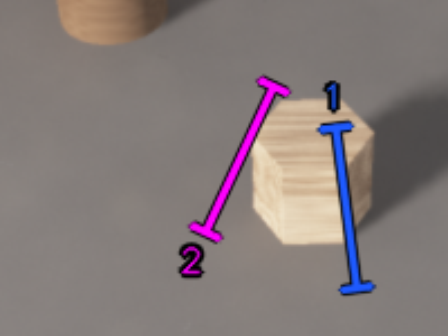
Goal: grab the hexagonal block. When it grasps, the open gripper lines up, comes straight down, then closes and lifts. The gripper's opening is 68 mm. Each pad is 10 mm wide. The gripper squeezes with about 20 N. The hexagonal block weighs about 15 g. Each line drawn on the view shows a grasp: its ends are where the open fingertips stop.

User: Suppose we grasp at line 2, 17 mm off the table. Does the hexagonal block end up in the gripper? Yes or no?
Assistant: No
